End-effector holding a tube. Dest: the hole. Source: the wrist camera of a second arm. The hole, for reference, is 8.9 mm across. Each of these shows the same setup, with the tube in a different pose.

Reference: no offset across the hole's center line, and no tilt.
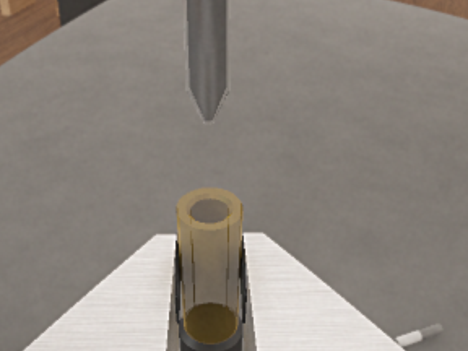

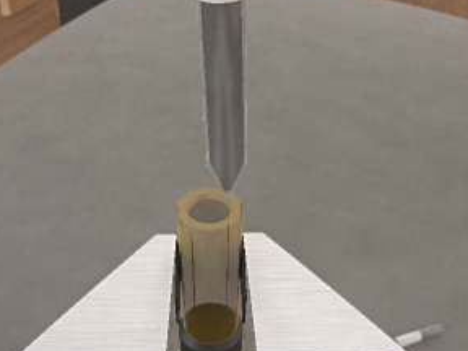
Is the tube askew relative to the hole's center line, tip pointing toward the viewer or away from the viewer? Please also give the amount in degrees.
0°
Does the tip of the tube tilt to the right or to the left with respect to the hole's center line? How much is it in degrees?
Right, 2°
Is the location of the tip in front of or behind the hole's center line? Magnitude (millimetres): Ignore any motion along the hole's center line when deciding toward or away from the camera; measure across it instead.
In front, 1.5 mm
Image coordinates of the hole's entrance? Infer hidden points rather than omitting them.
(209, 207)

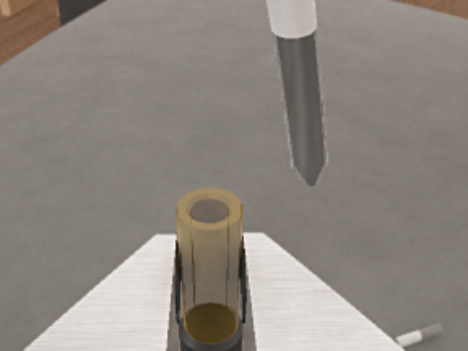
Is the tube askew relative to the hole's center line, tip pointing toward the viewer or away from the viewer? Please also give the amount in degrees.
Away, 10°
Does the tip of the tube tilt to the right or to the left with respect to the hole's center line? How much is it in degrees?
Right, 10°
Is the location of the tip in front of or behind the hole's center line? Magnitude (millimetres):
Behind, 10.4 mm
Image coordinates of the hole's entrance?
(209, 207)

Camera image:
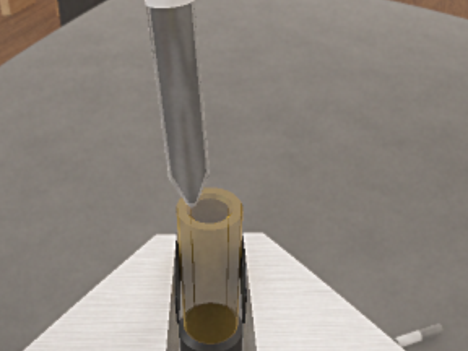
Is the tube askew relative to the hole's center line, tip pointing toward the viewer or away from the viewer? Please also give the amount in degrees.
Toward, 3°
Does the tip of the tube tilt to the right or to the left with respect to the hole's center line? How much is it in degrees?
Right, 3°
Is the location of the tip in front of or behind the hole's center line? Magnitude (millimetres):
In front, 5.6 mm
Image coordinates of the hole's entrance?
(209, 207)

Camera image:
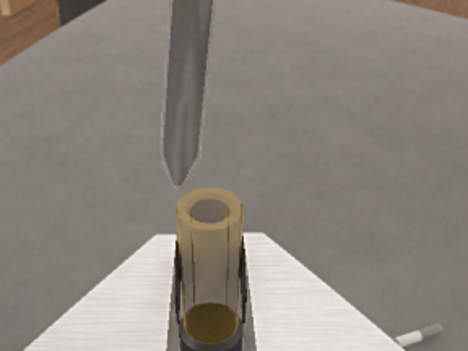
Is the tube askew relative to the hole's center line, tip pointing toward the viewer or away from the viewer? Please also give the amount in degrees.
Toward, 6°
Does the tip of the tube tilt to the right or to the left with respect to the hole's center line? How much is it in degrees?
Left, 6°
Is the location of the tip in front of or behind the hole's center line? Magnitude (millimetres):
In front, 2.8 mm
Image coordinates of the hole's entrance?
(209, 207)

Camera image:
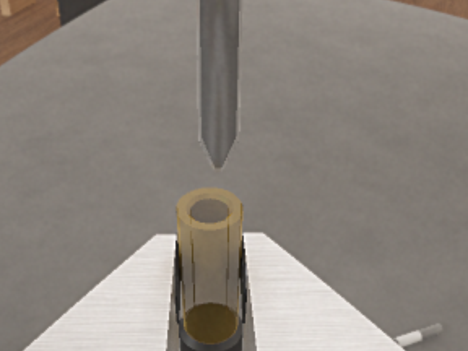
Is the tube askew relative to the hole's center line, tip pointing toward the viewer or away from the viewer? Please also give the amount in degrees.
Toward, 2°
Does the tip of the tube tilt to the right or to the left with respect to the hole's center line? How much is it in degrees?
Left, 1°
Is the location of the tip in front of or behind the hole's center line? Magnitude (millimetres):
0.0 mm
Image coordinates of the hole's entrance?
(209, 207)

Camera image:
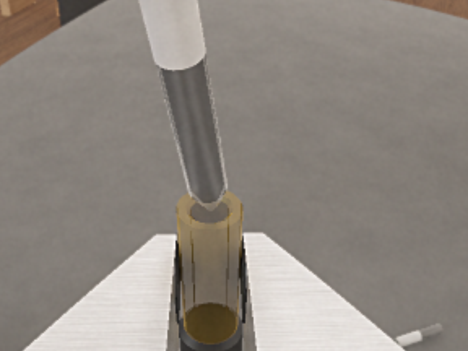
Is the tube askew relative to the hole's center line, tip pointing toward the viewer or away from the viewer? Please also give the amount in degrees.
Away, 15°
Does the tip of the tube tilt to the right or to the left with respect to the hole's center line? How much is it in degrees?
Right, 6°
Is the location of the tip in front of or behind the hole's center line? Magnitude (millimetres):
In front, 1.9 mm
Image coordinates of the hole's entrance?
(209, 207)

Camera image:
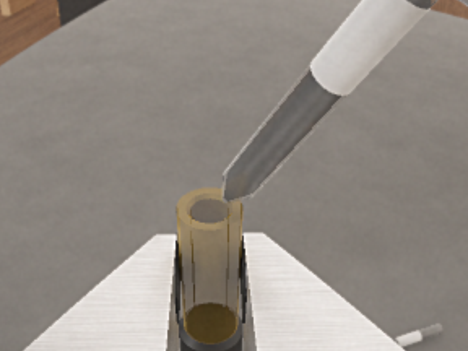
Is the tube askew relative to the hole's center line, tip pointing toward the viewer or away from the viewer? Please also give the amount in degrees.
Away, 19°
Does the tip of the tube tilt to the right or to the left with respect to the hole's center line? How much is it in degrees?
Left, 23°
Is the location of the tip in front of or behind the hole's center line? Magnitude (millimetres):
Behind, 1.9 mm
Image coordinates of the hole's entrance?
(209, 207)
